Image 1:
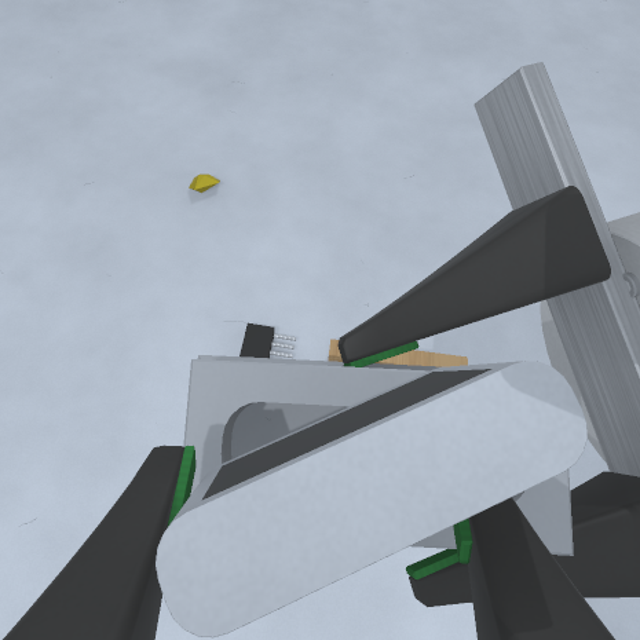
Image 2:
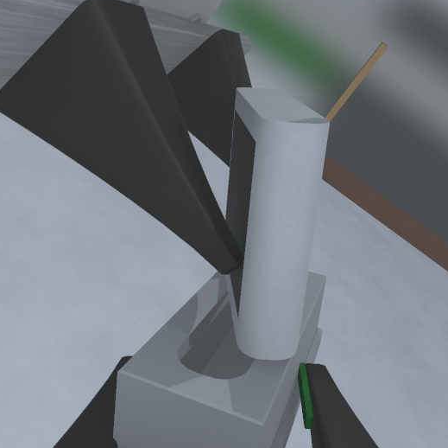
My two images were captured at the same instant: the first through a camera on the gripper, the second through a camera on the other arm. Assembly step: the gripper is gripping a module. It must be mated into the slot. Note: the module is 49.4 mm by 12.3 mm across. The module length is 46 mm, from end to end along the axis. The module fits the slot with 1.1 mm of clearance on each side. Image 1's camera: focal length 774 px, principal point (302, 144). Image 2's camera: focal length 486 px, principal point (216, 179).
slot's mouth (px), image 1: (374, 453)
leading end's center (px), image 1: (342, 453)
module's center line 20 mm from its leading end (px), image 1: (354, 465)
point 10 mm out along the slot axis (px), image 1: (379, 458)
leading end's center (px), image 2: (253, 293)
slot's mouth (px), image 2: (245, 312)
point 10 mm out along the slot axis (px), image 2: (250, 272)
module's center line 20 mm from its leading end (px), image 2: (261, 216)
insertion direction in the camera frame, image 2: [-0.11, 0.96, 0.25]
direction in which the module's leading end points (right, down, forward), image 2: [-0.07, 0.95, 0.29]
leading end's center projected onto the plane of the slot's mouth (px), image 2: (252, 302)
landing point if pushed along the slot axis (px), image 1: (341, 452)

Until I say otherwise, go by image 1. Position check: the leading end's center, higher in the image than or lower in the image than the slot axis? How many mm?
0.2 mm higher

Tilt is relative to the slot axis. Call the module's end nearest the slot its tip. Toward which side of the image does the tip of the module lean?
Left

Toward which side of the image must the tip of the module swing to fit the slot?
Right

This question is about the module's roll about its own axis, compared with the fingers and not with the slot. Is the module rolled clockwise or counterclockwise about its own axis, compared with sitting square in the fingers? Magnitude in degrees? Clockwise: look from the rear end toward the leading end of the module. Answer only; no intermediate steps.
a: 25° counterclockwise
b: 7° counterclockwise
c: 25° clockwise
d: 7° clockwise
a

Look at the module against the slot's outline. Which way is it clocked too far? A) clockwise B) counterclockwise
B

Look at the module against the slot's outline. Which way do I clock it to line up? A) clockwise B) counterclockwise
A

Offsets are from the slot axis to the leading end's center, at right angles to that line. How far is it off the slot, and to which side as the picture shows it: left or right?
5.5 mm to the left

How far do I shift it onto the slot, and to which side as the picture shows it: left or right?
5.5 mm to the right

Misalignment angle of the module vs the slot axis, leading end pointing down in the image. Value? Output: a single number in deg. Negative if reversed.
-1
